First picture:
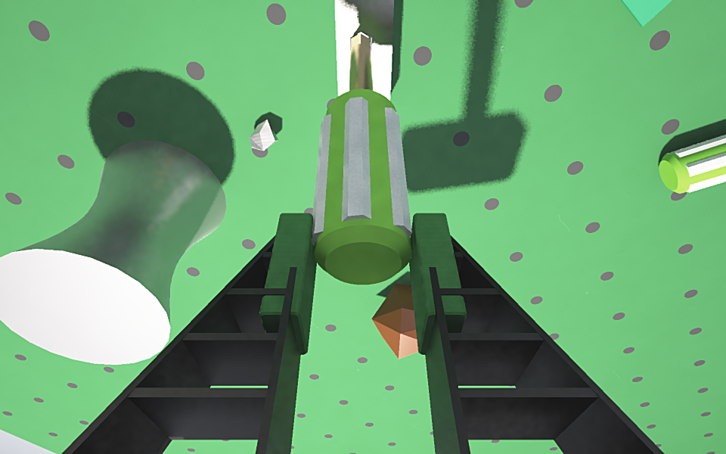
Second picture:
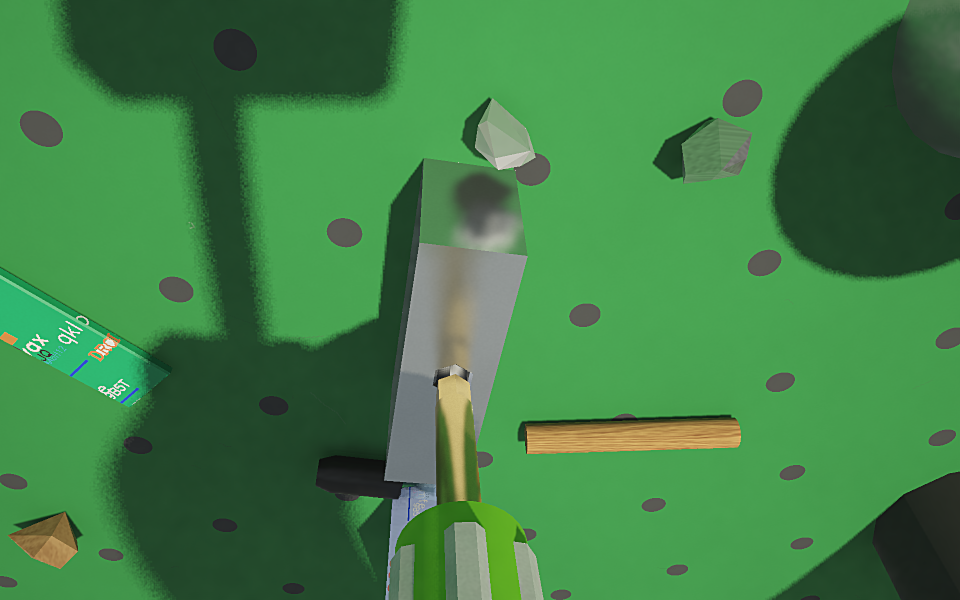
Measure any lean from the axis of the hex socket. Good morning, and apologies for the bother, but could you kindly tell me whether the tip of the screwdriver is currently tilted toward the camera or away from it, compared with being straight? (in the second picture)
Away
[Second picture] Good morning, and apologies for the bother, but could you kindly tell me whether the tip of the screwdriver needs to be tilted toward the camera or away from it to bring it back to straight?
Toward
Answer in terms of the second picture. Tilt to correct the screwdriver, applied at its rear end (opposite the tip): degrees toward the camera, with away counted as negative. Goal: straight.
-13°
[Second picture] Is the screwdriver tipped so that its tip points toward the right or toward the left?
Its tip points toward the left.
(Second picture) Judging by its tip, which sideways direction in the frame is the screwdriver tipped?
Left
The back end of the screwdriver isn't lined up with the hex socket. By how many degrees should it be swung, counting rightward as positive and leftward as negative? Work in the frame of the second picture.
-2°
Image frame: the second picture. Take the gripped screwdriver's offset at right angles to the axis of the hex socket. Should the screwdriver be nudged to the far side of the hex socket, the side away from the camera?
No
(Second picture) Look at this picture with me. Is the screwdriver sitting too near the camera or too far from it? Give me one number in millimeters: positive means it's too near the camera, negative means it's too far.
-1.0 mm
